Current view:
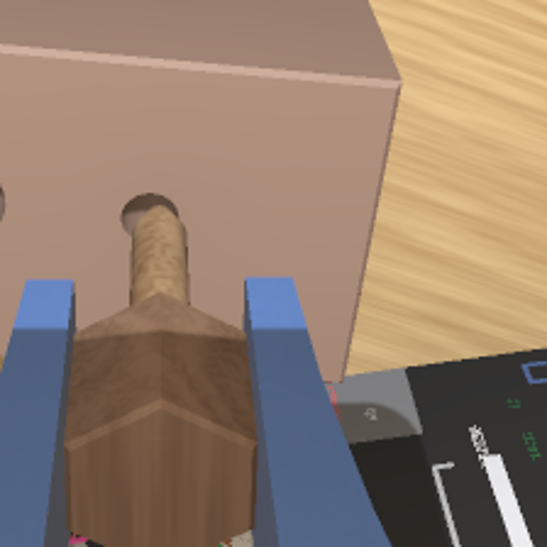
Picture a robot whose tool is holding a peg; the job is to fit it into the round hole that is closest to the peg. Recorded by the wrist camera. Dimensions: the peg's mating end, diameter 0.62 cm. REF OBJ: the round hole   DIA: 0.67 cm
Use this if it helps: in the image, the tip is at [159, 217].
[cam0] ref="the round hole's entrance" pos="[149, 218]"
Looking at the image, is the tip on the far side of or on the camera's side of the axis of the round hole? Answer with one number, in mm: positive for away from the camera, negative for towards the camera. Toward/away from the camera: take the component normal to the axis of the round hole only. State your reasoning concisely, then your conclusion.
Tip at [159, 217], round hole at [149, 218]
Gap along the axis ≈ 0.2 mm
Pushed straight in, it lands at [159, 216]
Its miss has a component of 1.9 px towards the camera
Scale that way ≈ 7.43 px/mm
Offset = 1.9 / 7.43 = 0.3 mm
So: -0.3
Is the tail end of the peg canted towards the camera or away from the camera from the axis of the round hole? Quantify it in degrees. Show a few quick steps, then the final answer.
If it were straight, the peg would be seen about 34° from end-on
It's seen about 34° from end-on
Its tail end leans 34 - 34 = 0°
So: 0°
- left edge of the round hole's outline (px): [121, 218]
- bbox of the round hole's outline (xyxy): [121, 193, 178, 242]
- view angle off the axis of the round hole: 34°
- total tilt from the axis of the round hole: 0°
